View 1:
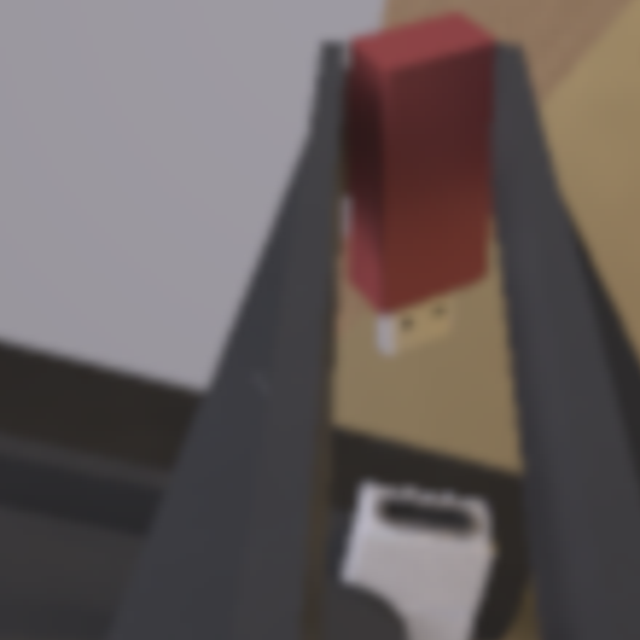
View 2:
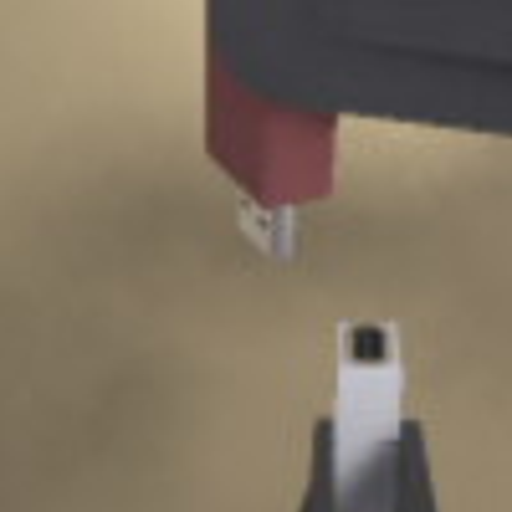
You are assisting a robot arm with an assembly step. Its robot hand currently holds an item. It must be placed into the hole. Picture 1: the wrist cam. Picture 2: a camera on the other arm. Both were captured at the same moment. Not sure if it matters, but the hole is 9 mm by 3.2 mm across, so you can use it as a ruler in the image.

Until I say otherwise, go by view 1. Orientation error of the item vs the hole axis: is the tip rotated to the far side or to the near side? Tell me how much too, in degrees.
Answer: 5° to the far side
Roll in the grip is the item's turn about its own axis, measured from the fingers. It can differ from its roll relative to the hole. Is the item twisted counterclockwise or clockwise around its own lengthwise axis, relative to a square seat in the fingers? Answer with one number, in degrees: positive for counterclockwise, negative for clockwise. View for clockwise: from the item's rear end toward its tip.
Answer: 30
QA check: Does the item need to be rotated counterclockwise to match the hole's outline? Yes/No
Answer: No
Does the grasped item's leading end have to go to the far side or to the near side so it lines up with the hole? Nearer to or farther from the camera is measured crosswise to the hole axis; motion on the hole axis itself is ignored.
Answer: Near side
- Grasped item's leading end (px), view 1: x=415, y=337
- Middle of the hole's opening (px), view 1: x=427, y=516
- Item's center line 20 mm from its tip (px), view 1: x=420, y=166
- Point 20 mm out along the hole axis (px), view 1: x=472, y=344
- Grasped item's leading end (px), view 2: x=264, y=240
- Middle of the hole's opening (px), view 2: x=368, y=343
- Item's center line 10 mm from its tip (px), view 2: x=267, y=145
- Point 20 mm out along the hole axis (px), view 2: x=374, y=154
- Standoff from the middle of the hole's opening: 12 mm
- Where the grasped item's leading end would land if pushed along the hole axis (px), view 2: x=265, y=356
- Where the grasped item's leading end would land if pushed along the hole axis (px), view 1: x=391, y=436
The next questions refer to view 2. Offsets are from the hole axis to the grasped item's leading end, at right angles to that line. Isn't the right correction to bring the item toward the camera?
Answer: No
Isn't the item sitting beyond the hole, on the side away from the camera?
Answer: No
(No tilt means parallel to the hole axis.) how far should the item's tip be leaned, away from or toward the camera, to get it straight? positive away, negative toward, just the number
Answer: -10°
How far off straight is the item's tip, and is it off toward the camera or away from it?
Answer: 10°, away from the camera
